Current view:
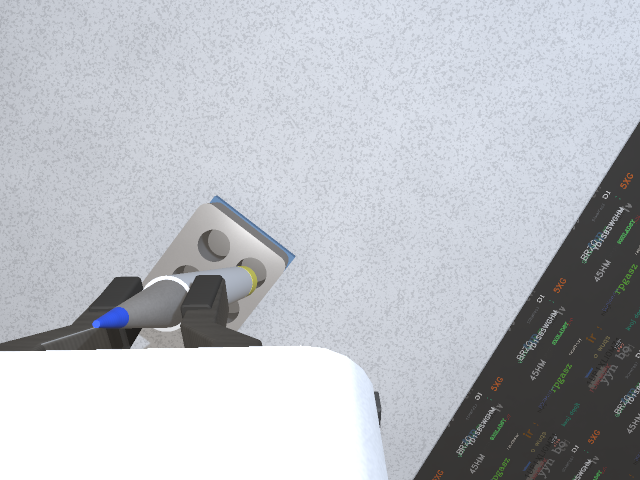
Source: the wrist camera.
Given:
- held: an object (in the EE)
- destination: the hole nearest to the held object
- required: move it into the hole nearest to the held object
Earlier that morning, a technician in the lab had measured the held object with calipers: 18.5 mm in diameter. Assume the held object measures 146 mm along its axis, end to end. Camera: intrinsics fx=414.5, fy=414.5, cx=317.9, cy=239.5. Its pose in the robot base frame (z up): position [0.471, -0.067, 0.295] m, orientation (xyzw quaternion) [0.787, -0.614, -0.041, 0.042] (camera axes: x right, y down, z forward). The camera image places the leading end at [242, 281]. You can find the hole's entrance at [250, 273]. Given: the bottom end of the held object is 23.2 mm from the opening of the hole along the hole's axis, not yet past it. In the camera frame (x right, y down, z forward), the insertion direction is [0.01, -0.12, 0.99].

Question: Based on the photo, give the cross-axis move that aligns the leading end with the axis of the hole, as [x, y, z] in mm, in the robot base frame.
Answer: [0.3, -0.8, 0.0]

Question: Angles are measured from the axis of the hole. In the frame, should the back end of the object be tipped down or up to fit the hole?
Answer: down

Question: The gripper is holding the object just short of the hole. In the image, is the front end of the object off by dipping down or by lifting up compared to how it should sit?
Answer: down

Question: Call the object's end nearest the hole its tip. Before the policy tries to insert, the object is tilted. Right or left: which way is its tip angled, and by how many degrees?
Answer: Right, 2.3 degrees

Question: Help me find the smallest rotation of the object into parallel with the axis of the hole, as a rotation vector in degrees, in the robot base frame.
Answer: [4, -8, 0]

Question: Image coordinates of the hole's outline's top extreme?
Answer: [250, 257]

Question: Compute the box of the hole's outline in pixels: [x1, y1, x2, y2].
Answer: [234, 257, 266, 289]

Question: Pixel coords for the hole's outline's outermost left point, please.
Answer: [234, 273]

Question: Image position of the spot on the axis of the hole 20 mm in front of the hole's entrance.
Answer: [244, 280]

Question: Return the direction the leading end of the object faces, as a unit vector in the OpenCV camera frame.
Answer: [0.05, 0.03, 1.00]

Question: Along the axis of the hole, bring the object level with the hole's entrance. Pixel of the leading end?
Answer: [249, 273]

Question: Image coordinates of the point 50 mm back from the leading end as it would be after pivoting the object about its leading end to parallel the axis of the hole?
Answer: [221, 304]

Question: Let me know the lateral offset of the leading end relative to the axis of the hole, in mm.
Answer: 0.9 mm
